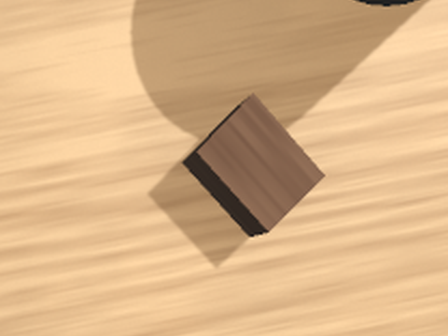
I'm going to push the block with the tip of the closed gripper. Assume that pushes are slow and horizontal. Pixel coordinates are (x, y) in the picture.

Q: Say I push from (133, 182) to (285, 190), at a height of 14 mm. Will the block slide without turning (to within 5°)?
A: No.
